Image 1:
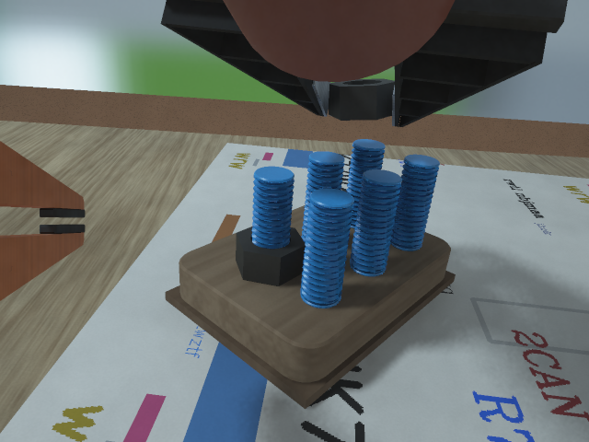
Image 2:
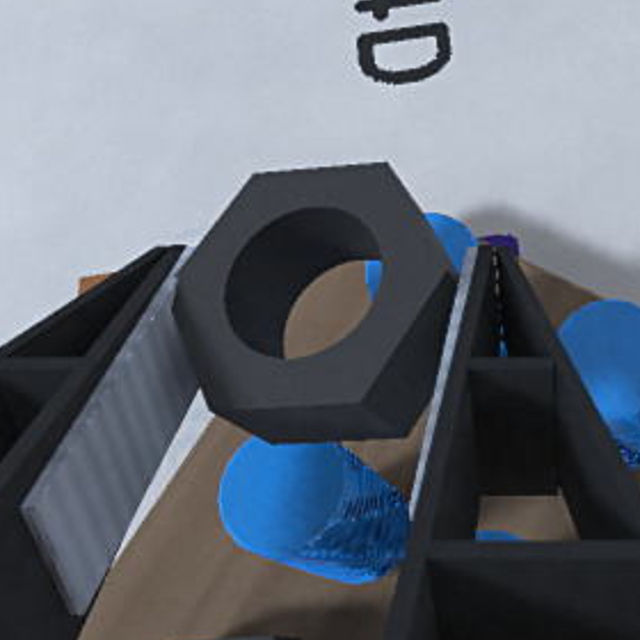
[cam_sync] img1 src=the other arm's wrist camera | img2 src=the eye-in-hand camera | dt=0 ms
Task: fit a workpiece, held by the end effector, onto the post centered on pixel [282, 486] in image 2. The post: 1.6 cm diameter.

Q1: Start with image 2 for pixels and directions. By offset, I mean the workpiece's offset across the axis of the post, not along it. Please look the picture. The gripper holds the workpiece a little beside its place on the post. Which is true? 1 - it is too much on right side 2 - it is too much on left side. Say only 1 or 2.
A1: 1

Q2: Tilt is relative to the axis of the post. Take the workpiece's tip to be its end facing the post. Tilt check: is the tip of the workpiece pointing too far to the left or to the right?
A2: right

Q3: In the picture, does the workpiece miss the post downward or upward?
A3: It misses upward in the picture.

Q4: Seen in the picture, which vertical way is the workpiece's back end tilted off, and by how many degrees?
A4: Up, 2°
